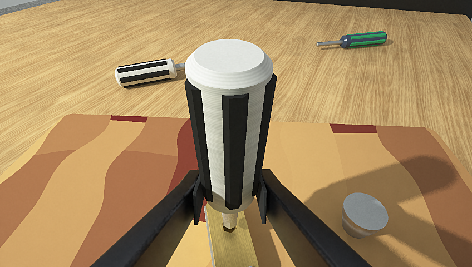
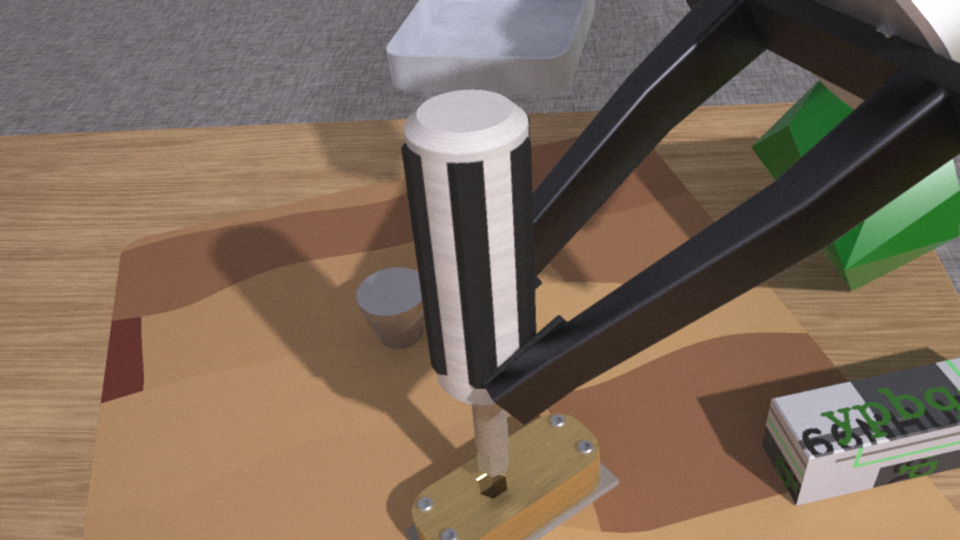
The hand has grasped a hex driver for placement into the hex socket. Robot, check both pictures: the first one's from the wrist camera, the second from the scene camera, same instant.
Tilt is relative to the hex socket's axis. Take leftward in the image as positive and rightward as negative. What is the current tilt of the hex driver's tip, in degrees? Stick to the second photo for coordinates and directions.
4°
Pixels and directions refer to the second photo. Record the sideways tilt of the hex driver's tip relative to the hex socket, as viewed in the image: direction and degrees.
Left, 4°
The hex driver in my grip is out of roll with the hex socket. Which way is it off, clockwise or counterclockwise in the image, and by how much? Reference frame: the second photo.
Clockwise, by 12°.
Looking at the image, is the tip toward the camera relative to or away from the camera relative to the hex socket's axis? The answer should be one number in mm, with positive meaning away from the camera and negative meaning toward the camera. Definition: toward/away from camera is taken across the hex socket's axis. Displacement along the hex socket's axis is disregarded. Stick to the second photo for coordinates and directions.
1
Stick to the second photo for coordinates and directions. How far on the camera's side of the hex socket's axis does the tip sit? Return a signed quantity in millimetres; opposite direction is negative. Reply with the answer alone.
-1
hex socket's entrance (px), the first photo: (229, 225)
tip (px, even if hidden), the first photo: (230, 222)
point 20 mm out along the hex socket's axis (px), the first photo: (230, 209)
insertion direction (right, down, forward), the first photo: [-0.04, 0.75, 0.66]
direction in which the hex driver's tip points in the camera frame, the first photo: [-0.02, 0.70, 0.71]
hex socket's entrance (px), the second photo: (492, 484)
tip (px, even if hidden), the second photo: (493, 465)
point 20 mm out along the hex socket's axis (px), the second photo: (482, 439)
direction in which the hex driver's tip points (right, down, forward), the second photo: [0.06, 0.80, 0.60]
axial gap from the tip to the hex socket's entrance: 7 mm
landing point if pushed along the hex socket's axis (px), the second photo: (497, 481)
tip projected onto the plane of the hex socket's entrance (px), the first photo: (229, 227)
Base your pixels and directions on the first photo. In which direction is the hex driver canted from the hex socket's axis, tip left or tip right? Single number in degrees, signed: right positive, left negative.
1
